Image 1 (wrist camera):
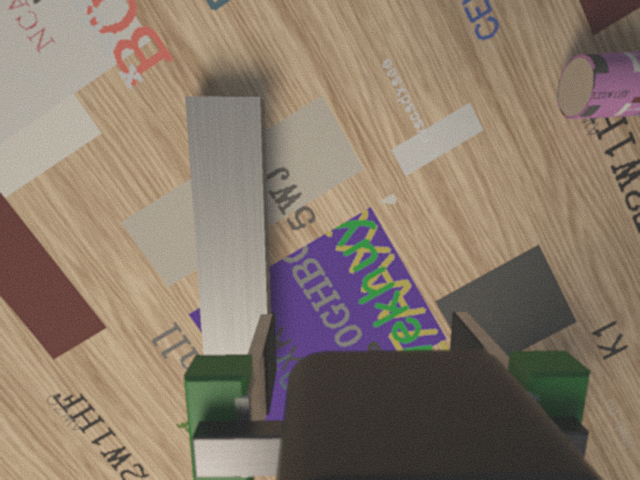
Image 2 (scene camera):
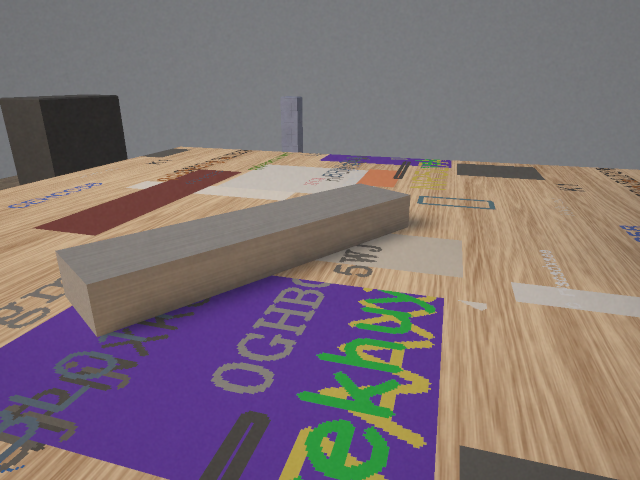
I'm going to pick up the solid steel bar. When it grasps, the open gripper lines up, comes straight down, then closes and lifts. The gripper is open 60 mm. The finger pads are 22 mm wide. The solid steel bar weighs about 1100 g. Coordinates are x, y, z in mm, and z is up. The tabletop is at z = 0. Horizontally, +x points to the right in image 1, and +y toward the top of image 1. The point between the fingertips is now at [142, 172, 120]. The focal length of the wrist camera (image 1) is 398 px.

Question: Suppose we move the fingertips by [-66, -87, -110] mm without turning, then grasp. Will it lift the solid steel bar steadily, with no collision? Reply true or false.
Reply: false

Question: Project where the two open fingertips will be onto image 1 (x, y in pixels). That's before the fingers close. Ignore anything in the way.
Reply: [195, 384] and [286, 383]

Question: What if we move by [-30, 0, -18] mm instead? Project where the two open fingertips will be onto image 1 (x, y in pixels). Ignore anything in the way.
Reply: [202, 321] and [357, 319]

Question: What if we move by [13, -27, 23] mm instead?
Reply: [314, 458] and [510, 455]

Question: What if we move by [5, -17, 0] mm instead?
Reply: [292, 387] and [461, 385]

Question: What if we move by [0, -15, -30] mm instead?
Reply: [283, 341] and [424, 340]
